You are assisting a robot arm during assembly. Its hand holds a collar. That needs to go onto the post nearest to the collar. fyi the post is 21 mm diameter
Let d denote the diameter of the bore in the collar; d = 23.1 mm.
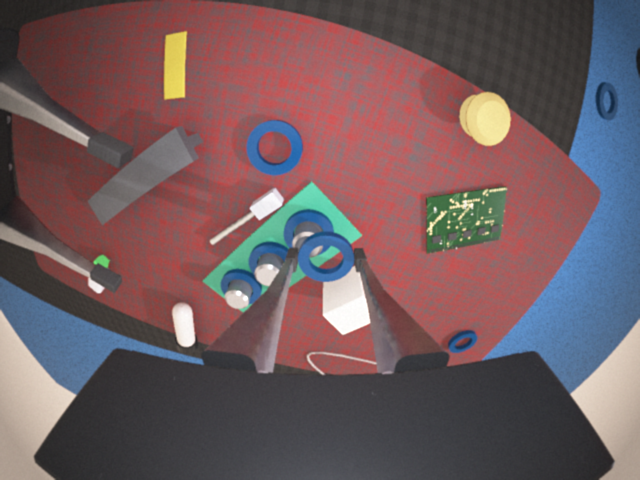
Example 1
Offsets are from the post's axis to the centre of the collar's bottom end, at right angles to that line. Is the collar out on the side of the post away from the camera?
Yes
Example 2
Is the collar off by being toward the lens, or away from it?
Away from the lens, 3 mm.
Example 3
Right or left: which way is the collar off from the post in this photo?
It's off to the right.
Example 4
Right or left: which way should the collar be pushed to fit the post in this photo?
It should be pushed to the left.
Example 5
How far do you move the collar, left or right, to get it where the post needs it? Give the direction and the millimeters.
13 mm left
